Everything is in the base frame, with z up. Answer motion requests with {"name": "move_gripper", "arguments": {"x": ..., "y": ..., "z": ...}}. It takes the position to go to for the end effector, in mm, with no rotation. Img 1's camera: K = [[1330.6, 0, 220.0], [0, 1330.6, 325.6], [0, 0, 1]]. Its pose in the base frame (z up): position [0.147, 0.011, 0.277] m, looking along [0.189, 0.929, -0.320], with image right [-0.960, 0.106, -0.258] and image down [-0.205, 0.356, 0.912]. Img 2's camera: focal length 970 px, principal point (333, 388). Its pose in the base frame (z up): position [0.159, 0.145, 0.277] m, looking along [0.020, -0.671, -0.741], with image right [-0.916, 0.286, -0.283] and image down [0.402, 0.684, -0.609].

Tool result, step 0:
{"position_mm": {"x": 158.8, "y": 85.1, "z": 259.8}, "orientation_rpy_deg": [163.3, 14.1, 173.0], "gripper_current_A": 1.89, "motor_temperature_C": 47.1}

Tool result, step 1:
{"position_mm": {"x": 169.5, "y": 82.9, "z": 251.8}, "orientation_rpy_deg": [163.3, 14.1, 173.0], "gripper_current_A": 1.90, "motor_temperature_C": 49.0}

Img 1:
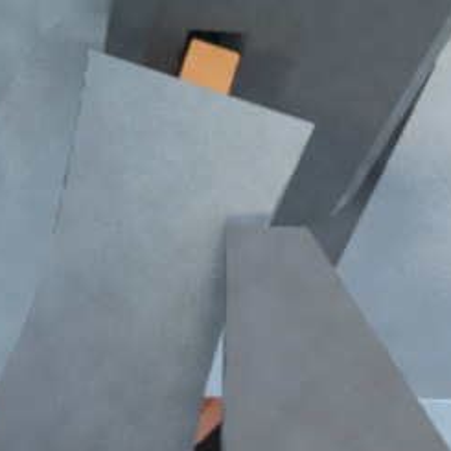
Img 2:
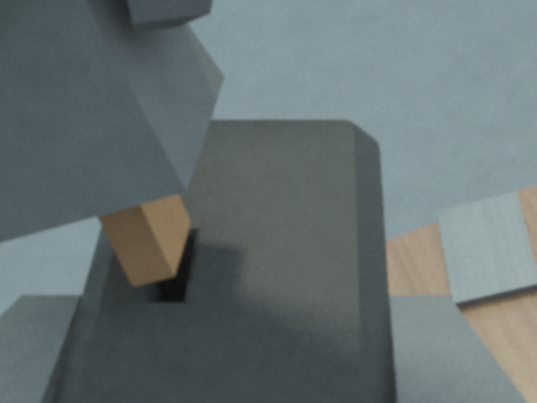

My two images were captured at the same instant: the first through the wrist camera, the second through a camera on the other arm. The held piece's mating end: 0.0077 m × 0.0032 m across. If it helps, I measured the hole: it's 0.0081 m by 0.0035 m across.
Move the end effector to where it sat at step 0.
{"name": "move_gripper", "arguments": {"x": 158.8, "y": 85.1, "z": 259.8}}
